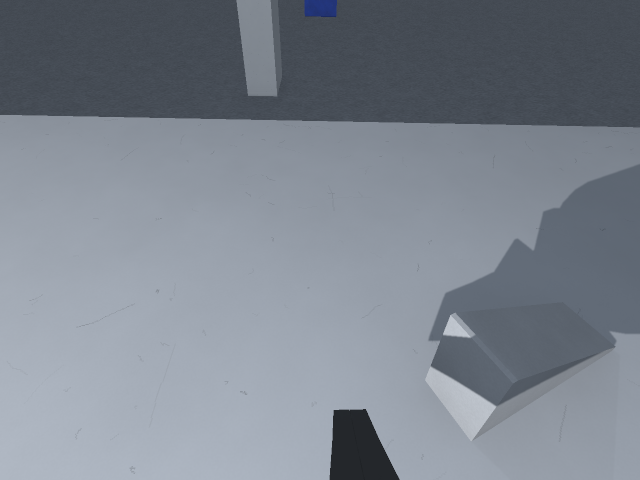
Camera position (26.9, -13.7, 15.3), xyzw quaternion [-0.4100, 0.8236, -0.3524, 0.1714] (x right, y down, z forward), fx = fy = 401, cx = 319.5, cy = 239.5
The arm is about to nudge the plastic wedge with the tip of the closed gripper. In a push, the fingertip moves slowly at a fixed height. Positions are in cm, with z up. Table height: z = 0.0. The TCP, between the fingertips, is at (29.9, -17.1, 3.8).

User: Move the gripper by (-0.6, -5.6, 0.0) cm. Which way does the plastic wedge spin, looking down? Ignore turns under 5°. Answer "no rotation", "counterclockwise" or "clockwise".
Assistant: no rotation

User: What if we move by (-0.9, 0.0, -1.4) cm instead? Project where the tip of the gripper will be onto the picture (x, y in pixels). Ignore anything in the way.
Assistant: (365, 470)

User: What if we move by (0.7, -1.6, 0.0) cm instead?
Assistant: (375, 375)
